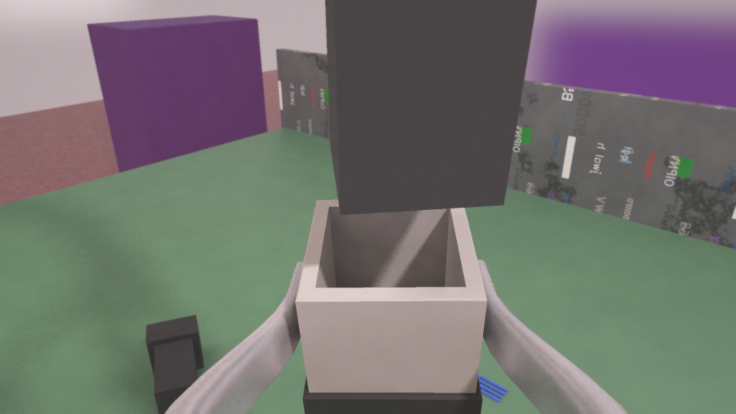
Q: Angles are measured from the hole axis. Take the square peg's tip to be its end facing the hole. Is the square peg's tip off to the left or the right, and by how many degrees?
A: The left, 2°
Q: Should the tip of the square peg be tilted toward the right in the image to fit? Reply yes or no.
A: yes
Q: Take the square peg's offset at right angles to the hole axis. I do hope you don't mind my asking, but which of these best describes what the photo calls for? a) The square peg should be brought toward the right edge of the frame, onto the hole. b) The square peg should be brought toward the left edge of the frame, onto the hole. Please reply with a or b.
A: b
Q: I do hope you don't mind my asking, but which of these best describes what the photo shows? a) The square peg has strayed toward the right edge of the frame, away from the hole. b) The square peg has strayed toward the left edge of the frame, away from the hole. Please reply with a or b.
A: a
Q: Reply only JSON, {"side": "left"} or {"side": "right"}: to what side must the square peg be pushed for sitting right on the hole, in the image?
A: {"side": "left"}
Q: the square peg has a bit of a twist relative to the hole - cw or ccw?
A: ccw
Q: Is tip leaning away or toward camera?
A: toward
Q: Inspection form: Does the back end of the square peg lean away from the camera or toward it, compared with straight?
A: The back end leans 2° away from the camera.
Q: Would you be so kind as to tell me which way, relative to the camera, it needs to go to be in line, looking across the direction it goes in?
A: Away from the camera
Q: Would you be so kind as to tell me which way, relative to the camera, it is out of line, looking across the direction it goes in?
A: Toward the camera
